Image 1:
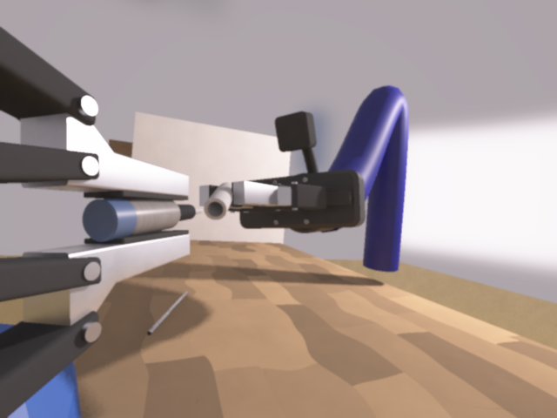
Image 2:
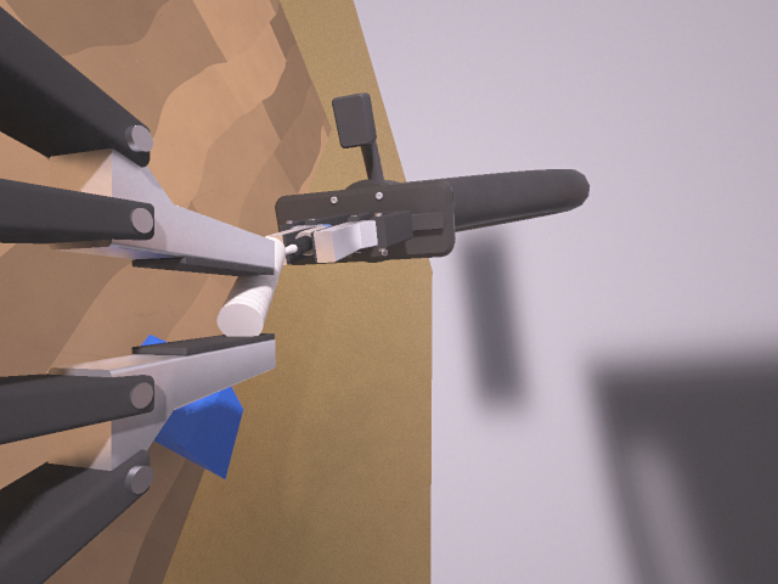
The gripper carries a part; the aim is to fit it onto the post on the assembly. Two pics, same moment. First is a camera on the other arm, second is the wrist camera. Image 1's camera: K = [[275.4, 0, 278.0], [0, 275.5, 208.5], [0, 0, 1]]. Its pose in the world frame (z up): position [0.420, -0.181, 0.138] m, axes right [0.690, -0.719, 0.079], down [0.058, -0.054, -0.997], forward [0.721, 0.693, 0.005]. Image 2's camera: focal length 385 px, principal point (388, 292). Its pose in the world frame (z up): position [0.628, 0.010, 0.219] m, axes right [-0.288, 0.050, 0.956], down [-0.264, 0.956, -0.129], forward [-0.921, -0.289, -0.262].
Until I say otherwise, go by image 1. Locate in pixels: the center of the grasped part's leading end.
(215, 209)

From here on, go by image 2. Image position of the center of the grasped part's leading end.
(269, 251)

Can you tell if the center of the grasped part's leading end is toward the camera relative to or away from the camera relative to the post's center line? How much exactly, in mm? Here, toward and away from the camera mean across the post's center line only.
1 mm toward

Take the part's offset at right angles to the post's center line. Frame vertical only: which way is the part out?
Toward the top

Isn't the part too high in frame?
Yes

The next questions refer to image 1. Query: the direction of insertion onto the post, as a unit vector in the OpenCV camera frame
[-0.22, 0.04, -0.97]

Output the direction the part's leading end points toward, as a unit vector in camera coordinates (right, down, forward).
[0.06, 0.26, -0.96]

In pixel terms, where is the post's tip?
(200, 210)

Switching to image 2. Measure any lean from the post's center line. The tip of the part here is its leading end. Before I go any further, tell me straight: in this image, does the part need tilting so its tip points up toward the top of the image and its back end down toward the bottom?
No

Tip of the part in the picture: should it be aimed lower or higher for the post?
lower

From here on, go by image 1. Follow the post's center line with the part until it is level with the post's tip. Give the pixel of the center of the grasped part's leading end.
(205, 210)

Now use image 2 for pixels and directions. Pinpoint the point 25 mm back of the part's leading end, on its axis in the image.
(257, 280)

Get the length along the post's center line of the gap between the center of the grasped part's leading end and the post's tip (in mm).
12

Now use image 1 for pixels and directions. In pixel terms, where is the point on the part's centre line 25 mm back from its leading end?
(221, 198)

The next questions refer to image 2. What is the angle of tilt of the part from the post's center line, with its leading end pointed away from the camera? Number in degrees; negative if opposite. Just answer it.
+9

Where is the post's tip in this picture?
(283, 252)

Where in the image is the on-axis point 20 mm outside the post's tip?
(260, 261)

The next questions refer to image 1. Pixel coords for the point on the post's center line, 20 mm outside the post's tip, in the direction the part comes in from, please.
(217, 209)

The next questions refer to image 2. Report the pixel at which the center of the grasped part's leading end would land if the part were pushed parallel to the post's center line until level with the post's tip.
(282, 246)

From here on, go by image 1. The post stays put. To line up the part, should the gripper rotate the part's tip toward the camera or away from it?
Rotate the tip 15° away from the camera.

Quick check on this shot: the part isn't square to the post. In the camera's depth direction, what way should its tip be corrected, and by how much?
Away from the camera, 15°
